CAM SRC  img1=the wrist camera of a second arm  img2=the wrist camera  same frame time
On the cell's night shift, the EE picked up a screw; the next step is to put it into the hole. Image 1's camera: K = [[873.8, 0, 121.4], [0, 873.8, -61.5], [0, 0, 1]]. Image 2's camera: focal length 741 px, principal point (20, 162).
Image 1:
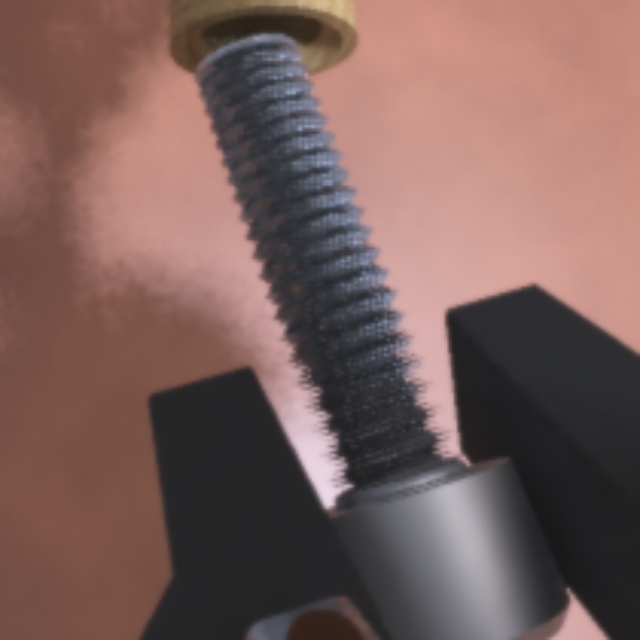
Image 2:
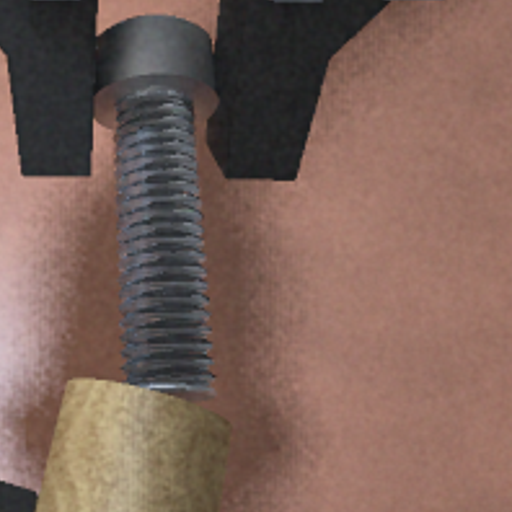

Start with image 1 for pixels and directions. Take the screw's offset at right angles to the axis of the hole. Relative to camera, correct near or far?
Far
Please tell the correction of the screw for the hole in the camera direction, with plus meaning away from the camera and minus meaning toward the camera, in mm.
+1.2 mm
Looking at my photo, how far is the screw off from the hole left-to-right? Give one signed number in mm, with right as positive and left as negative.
-2.1 mm
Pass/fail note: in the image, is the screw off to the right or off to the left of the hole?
Off to the left
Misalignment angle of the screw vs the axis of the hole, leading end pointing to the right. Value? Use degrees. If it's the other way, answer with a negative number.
-14
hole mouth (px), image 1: (262, 48)
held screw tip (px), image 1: (244, 58)
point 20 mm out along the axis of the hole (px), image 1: (280, 234)
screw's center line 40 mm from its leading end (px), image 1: (397, 477)
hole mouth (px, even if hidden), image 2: (147, 406)
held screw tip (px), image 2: (169, 397)
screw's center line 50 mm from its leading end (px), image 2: (150, 54)
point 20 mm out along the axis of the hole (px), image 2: (177, 258)
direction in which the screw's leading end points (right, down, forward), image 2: [-0.03, 0.91, -0.42]
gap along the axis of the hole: 1.6 mm
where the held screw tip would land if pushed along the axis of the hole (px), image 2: (166, 410)
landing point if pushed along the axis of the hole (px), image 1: (243, 45)
